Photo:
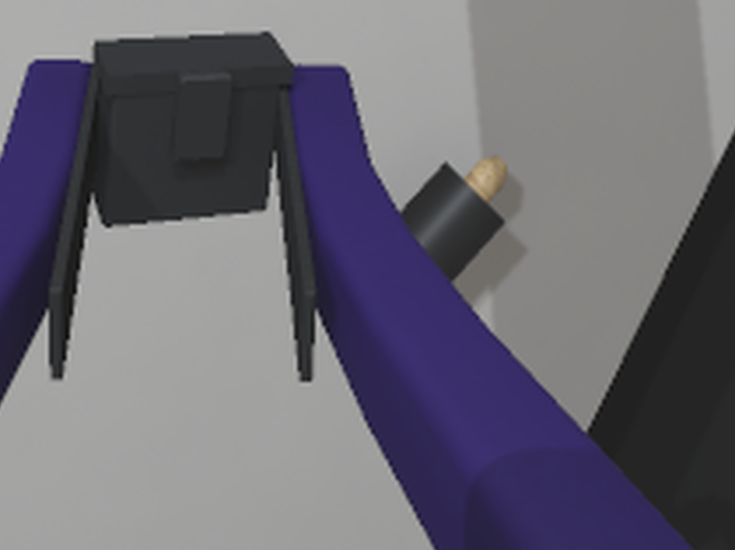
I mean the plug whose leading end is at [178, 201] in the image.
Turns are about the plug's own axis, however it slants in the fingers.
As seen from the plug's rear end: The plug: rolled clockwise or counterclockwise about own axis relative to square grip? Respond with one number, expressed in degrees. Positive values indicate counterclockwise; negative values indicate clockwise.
16.0

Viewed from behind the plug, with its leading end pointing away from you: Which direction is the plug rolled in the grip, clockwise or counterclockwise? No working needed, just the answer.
Counterclockwise

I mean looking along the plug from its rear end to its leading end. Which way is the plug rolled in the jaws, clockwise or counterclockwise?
Counterclockwise
